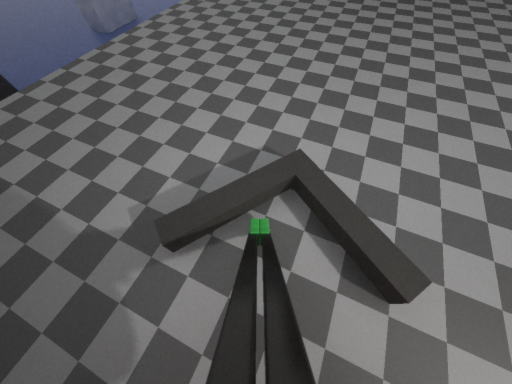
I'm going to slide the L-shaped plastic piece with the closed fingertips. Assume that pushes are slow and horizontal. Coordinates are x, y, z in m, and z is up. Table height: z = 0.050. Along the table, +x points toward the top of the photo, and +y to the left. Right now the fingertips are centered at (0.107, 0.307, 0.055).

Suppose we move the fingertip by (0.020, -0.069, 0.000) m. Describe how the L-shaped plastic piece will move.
It slides along with almost no turn.

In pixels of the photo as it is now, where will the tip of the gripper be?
(342, 201)

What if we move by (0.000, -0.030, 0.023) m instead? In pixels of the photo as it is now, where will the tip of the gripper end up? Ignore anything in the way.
(304, 211)
